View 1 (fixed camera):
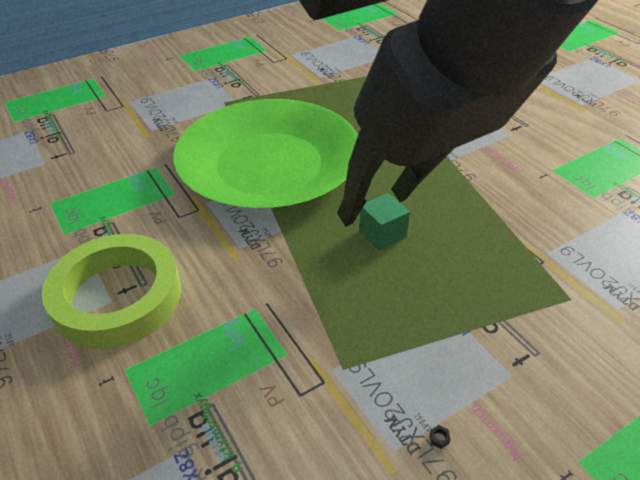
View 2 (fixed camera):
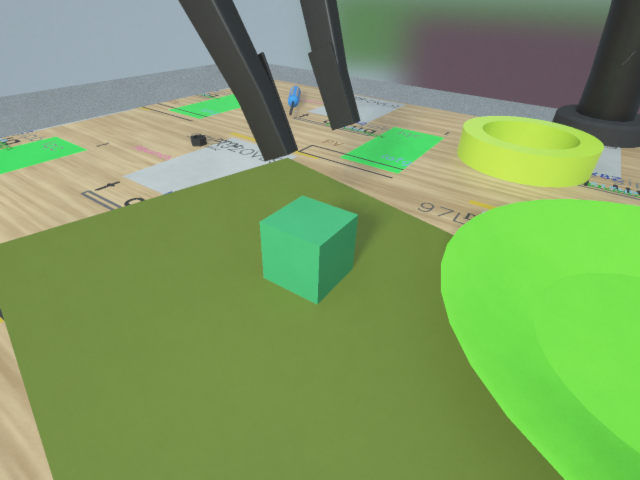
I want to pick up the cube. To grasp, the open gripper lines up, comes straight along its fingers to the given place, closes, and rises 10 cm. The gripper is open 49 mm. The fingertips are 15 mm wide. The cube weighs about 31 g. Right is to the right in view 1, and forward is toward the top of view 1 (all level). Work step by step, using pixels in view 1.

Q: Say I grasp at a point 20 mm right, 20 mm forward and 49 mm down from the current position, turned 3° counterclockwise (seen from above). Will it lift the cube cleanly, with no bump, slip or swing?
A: Open fingertips: (368, 242) and (408, 221)
Their height above the table: 10 mm
Way in: clear.
The fingers overlap it by 24 mm from their tips.
Width at the pads: 32 mm
Once gripped, the pads press on it head-on.
Weight: about 31 g
Center of mass: (383, 221)
The pads can hold that.
Answer: Yes
